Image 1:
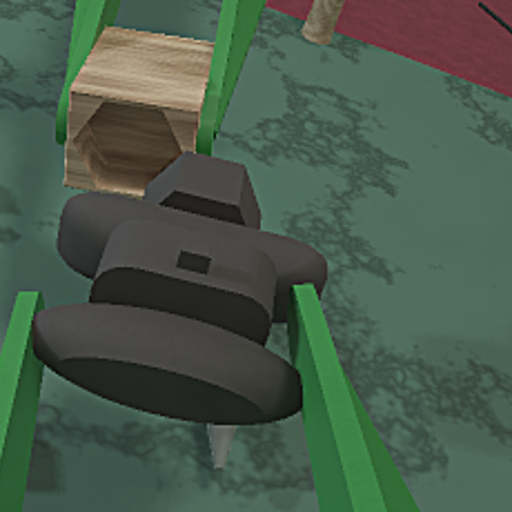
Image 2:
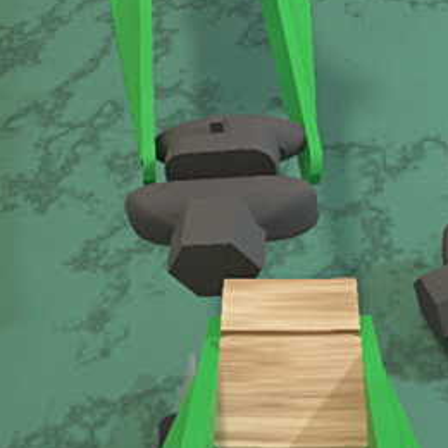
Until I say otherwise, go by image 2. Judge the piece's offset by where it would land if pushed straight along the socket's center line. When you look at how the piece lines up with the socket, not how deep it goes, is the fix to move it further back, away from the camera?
No
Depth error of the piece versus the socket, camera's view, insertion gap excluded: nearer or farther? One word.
farther
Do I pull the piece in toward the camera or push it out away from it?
Pull it in toward the camera, 2.5 mm.
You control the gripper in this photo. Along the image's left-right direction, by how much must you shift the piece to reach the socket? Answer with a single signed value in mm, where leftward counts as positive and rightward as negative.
-18.3 mm
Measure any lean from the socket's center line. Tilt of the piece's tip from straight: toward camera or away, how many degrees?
Toward, 3°
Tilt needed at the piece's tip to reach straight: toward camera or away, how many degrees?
Away, 3°
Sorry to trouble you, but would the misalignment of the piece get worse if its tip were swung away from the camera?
No
